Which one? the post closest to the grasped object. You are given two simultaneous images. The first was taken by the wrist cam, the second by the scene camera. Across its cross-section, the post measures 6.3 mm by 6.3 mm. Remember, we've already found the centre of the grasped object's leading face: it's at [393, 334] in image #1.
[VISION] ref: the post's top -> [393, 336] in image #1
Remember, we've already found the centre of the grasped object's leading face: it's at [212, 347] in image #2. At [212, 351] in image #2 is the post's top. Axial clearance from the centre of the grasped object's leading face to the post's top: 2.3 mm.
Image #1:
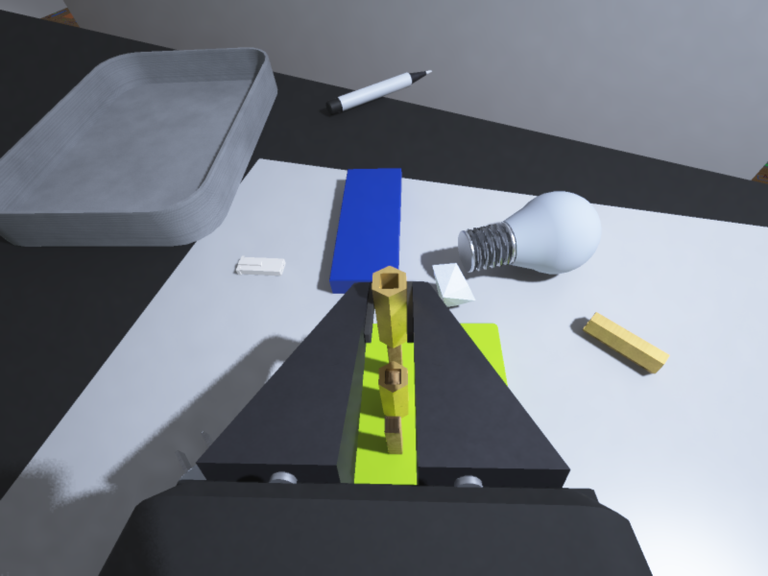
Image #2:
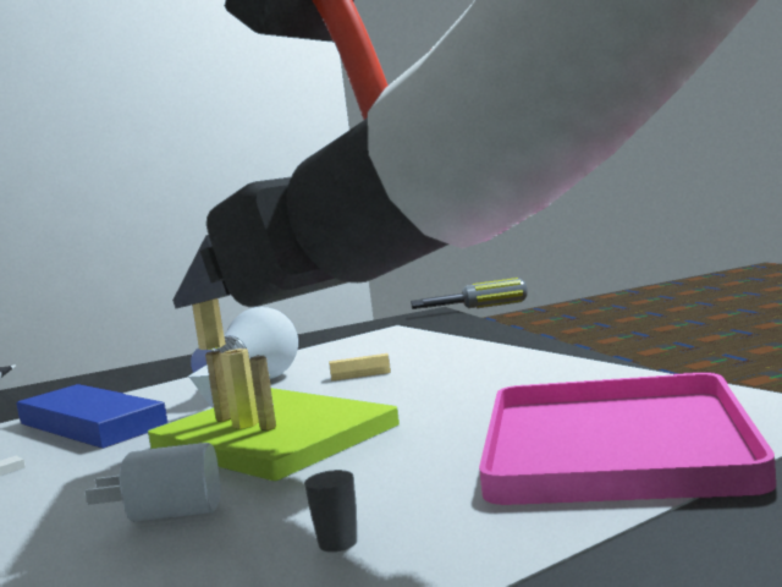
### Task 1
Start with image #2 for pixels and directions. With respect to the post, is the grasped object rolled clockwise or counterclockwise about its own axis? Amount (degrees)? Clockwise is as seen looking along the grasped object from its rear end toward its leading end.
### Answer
0 degrees
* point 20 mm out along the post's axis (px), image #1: [391, 312]
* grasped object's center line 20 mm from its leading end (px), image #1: [391, 309]
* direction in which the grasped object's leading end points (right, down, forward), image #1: [0.06, 0.58, 0.81]
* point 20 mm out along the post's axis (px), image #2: [207, 313]
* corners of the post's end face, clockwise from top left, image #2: [205, 352], [214, 349], [220, 350], [211, 352]
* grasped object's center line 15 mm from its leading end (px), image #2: [207, 318]
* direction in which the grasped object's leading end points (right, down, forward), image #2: [0.12, 0.98, 0.15]
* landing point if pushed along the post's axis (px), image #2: [212, 351]
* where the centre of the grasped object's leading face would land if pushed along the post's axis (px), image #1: [393, 336]
